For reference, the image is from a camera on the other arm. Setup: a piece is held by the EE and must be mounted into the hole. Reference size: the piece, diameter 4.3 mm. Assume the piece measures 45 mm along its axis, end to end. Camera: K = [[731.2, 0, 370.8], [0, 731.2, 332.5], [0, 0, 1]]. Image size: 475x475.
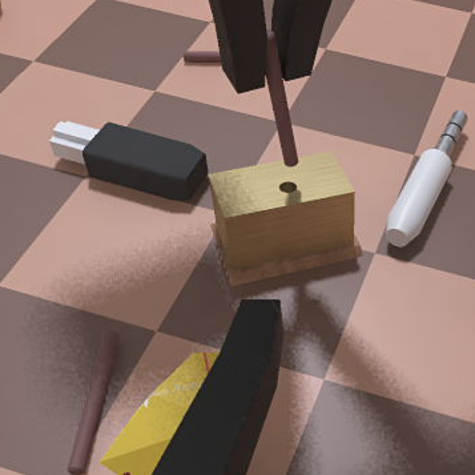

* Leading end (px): (291, 163)
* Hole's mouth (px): (288, 187)
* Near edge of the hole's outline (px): (288, 192)
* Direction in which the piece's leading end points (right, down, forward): [0.06, 0.54, 0.84]
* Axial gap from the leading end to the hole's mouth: 8.5 mm
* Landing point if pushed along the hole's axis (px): (292, 185)
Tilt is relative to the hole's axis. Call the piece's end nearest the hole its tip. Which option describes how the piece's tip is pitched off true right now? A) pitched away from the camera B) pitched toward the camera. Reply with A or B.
A
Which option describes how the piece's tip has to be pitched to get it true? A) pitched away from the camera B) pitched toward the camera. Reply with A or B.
B
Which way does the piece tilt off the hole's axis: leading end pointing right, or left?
Right
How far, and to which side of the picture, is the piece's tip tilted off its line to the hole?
6° to the right
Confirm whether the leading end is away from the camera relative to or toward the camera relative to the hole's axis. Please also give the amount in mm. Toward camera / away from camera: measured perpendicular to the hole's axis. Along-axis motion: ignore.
0.6 mm away
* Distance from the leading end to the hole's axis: 1.6 mm
